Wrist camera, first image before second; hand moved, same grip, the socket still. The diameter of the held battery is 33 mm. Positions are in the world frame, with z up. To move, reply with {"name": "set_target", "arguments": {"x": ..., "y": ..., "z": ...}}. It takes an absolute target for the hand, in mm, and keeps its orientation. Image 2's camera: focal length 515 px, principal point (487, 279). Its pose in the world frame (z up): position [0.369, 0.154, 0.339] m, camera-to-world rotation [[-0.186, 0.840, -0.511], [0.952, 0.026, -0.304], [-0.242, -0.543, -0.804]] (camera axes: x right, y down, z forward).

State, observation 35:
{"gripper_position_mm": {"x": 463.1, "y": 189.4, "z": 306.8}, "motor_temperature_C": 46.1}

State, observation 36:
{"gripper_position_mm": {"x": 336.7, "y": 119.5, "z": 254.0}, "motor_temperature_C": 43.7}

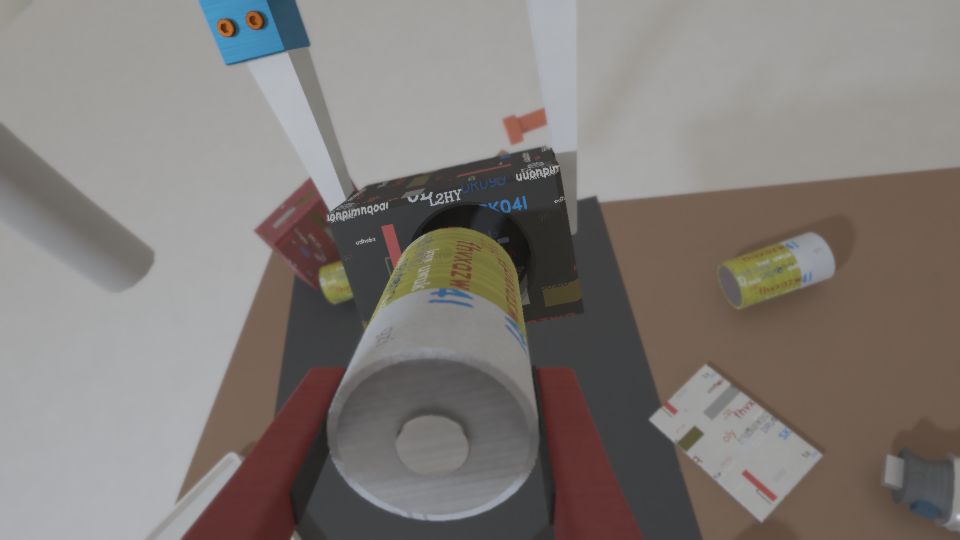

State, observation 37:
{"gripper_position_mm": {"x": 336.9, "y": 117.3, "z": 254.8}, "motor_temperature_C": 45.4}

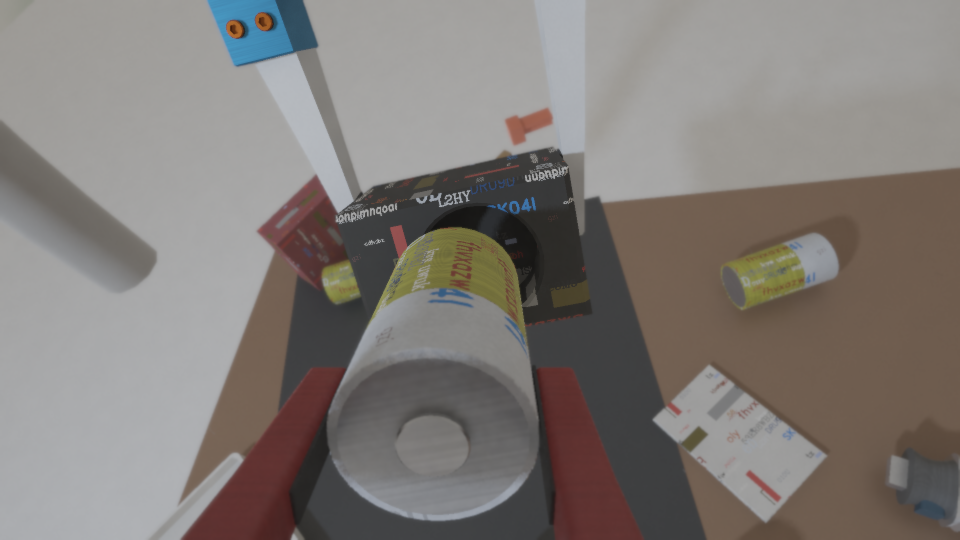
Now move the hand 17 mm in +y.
{"name": "set_target", "arguments": {"x": 336.9, "y": 134.3, "z": 254.8}}
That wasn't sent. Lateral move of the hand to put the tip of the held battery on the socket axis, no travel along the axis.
{"name": "set_target", "arguments": {"x": 334.3, "y": 123.2, "z": 255.6}}
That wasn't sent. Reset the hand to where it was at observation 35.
{"name": "set_target", "arguments": {"x": 463.1, "y": 189.4, "z": 306.8}}
